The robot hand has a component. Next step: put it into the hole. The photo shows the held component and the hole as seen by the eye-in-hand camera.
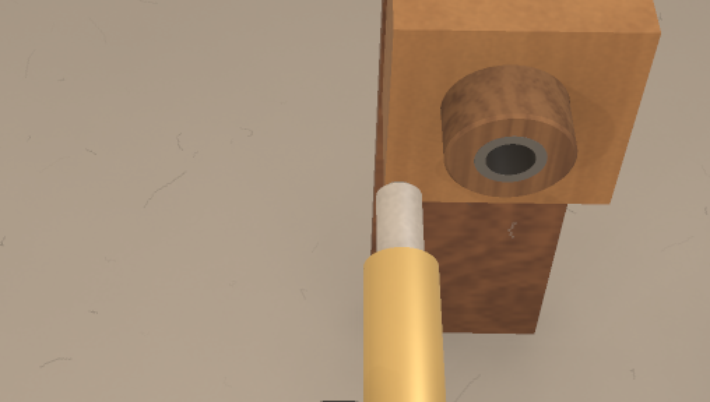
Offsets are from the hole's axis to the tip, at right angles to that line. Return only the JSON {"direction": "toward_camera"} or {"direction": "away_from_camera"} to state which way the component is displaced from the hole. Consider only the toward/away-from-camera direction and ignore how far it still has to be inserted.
{"direction": "away_from_camera"}

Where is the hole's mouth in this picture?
(510, 159)

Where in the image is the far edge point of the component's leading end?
(400, 200)

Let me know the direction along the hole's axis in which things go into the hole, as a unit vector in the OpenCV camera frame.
[0.02, -0.73, 0.68]

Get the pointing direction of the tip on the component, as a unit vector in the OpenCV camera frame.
[0.02, -0.73, 0.68]

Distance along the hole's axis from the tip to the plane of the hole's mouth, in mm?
1 mm

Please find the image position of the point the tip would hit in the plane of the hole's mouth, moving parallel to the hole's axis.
(398, 184)

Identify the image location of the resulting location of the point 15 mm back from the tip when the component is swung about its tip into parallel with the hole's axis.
(401, 298)

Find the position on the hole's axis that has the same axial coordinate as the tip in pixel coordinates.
(511, 166)
